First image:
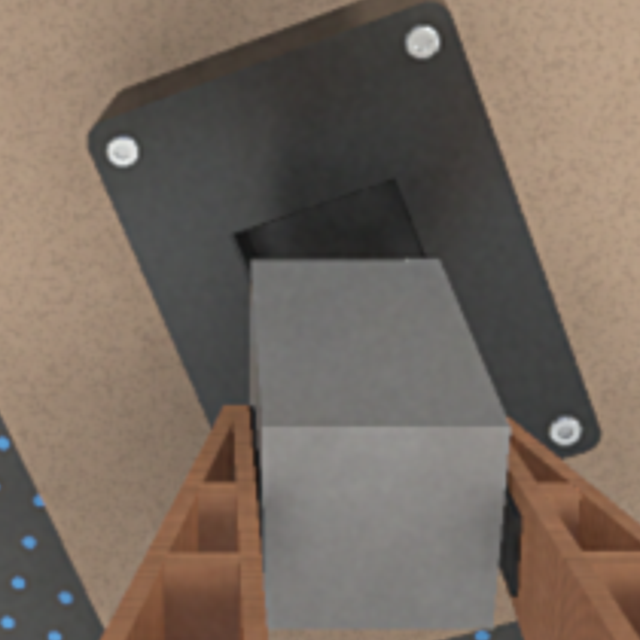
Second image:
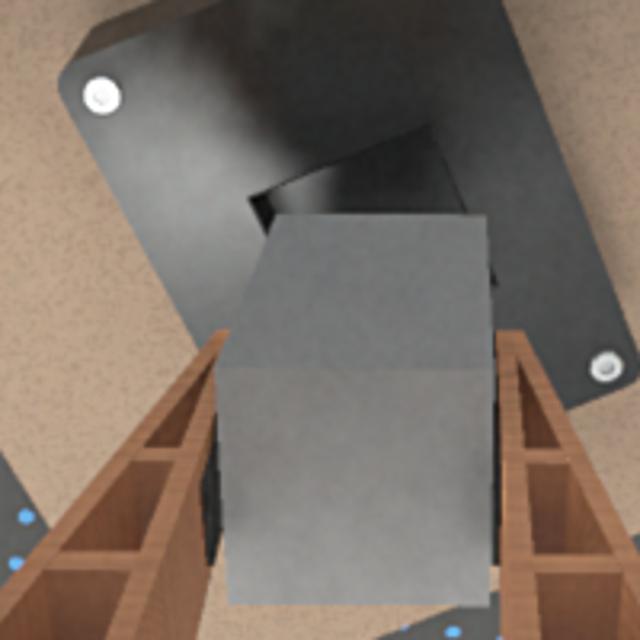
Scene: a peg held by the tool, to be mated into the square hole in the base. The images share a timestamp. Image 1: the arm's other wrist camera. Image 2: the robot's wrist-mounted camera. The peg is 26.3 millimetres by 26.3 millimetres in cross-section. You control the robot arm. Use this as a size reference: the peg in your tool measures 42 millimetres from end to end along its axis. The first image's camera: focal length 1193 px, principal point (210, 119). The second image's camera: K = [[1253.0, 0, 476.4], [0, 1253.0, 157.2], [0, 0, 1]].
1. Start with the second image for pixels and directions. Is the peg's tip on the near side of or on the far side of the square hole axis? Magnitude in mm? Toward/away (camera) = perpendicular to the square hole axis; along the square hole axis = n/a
0.0 mm
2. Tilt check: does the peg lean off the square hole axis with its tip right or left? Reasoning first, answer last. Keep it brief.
Tip at (382, 310)
30 mm back along its center line: (365, 428)
If it were straight, that would be at (395, 437)
The difference has a component of 28.8 px left
At about 9.43 px/mm, that's 28.8 / 9.43 = 3.1 mm
Its rear end leans asin(3.1 / 30) = 6° that way, so its tip points right
Answer: Right
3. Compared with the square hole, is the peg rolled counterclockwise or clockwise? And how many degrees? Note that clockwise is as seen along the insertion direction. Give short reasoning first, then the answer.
Across its tip, its midline runs from (280, 309) to (484, 310)
Matched to the square hole, that would run from (289, 344) to (477, 275)
So it's rolled about 22° clockwise
Answer: Clockwise, 22 degrees
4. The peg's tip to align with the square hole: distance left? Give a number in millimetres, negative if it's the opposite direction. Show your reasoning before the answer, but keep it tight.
Tip at (382, 310), square hole at (376, 243)
Gap along the axis ≈ 21.2 mm
Pushed straight in, it lands at (375, 243)
Its miss has a component of 0.4 px left
Scale that way ≈ 6.93 px/mm
Offset = 0.4 / 6.93 = 0.1 mm
Answer: -0.1
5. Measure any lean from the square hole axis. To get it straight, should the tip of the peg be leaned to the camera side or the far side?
Lean it 3° to the camera side.
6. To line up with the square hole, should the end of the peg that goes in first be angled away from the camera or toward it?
toward
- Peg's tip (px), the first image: (342, 343)
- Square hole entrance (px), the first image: (342, 284)
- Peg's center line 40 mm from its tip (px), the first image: (379, 520)
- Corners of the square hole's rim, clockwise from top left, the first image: (233, 236), (393, 182), (450, 331), (293, 380)
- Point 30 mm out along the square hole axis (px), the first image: (341, 373)
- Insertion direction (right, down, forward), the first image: [0.11, -0.27, 0.96]
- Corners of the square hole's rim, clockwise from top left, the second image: (251, 199), (427, 127), (494, 285), (327, 352)
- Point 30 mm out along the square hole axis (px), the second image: (386, 342)
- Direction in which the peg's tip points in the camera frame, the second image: [-0.01, -0.30, 0.95]
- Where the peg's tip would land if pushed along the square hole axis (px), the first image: (342, 284)
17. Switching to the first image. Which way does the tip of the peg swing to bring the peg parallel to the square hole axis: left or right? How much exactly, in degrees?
Right, 6 degrees
